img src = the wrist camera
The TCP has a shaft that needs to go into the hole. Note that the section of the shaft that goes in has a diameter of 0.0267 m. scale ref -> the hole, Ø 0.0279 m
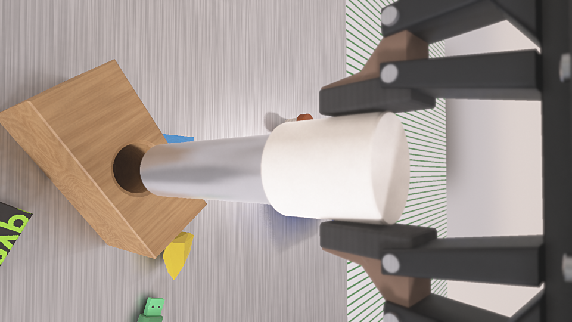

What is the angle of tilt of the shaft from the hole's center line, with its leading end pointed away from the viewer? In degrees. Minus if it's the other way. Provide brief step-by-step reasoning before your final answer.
If it were straight, the shaft would be seen about 32° from end-on
It's seen about 33° from end-on
Its rear end leans 33 - 32 = 1° away from the viewer, so its leading end points toward the viewer
Answer: -1
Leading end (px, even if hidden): [162, 170]
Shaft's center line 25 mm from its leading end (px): [193, 169]
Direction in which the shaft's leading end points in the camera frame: [-0.79, 0.02, 0.61]
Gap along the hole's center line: 21.5 mm
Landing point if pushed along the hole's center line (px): [140, 170]
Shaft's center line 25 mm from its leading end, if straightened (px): [192, 169]
